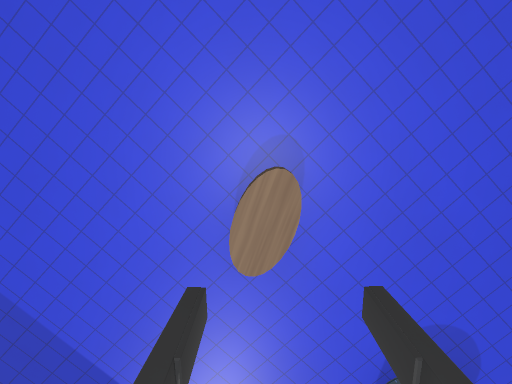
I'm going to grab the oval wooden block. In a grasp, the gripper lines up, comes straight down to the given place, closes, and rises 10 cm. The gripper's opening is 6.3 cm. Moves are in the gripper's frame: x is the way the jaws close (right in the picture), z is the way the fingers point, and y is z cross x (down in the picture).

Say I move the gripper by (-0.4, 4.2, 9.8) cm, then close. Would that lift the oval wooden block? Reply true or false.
false

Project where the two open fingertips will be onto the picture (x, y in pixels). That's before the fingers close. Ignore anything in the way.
(228, 274) and (306, 273)

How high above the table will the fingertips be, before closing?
0.6 cm

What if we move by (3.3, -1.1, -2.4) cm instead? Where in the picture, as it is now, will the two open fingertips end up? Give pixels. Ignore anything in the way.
(296, 318) and (504, 317)

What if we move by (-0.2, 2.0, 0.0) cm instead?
(205, 344) and (355, 344)
